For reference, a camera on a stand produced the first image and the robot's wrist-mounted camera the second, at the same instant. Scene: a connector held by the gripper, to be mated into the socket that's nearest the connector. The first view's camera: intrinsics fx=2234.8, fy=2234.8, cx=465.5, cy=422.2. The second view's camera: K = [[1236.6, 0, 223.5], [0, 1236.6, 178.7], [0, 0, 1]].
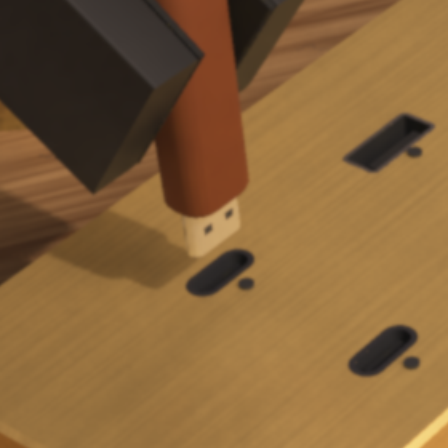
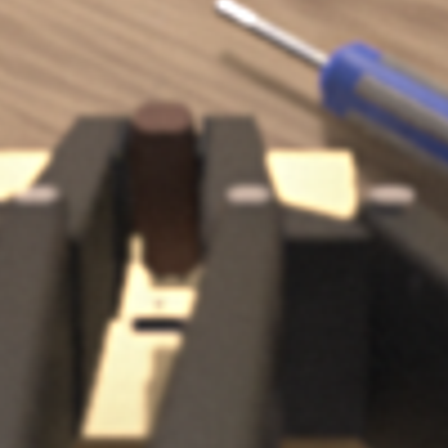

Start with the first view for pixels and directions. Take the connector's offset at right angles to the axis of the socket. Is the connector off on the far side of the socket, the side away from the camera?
No
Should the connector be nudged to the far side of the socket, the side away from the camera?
Yes
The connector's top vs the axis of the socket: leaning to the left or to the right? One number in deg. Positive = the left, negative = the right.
0
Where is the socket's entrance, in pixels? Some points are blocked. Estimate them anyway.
[220, 272]
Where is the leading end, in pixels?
[214, 240]
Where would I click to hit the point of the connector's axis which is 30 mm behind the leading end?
[183, 25]
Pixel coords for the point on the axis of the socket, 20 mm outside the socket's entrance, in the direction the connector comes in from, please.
[201, 139]
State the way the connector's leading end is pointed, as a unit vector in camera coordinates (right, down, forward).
[0.04, 0.74, 0.67]
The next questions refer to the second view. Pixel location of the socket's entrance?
[158, 324]
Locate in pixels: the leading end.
[172, 285]
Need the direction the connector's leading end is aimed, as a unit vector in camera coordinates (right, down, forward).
[0.00, 0.65, 0.76]
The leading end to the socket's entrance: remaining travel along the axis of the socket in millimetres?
8 mm
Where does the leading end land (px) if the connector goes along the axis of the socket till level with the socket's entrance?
[173, 312]
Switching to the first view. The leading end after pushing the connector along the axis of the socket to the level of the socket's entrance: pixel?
[221, 290]
